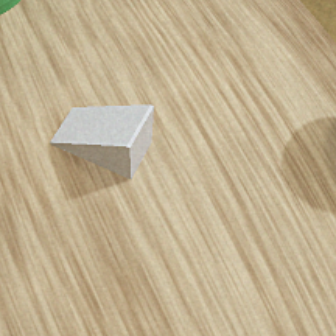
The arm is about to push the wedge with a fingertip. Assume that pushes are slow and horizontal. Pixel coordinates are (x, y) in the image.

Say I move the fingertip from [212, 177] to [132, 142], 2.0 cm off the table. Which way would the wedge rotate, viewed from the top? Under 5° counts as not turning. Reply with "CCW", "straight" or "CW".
straight
